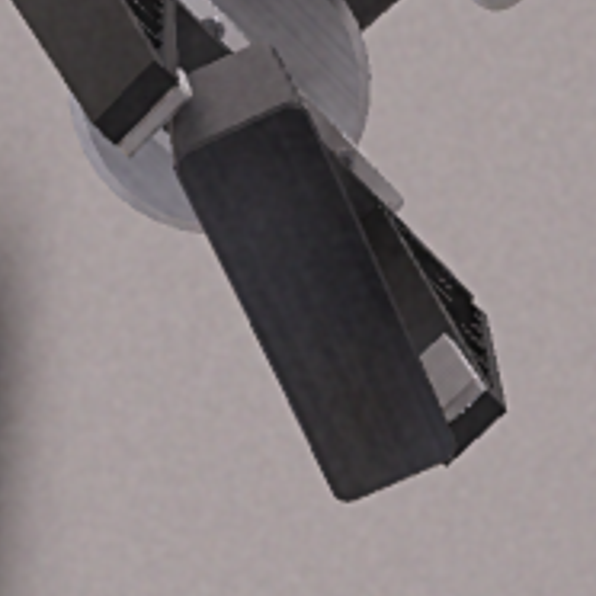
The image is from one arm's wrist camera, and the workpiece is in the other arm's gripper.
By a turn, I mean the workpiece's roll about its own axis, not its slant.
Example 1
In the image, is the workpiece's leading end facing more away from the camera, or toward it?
toward
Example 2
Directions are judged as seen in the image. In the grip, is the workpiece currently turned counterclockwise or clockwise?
clockwise
